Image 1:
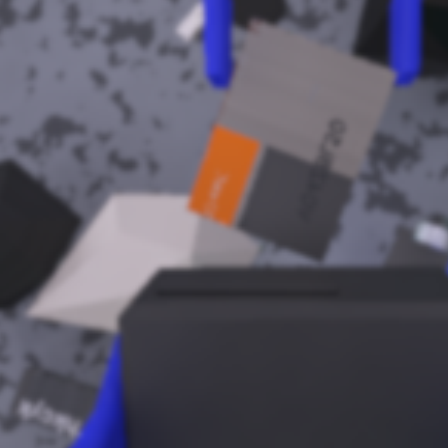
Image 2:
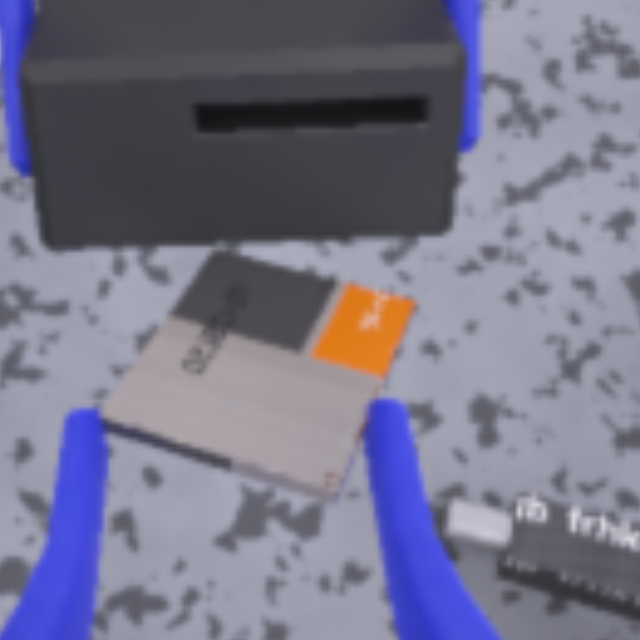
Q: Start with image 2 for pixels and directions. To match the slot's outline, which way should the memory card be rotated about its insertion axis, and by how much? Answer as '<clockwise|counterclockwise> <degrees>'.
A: counterclockwise 6
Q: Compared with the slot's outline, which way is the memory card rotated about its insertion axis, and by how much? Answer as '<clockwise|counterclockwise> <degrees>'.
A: clockwise 6
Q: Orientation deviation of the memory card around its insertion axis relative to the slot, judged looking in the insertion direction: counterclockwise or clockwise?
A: clockwise
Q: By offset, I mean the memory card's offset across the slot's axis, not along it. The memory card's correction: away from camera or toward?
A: Toward the camera.
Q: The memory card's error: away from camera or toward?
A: Away from the camera.
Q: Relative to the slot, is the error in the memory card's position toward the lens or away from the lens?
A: Away from the lens
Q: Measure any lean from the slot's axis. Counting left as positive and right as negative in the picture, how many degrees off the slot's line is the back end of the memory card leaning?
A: 21°
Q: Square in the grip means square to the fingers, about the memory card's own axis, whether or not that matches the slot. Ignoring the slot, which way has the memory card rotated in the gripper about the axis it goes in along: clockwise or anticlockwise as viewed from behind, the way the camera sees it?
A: clockwise
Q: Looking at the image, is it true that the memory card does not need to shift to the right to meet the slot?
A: No
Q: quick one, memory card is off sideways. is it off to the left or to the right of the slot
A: to the left
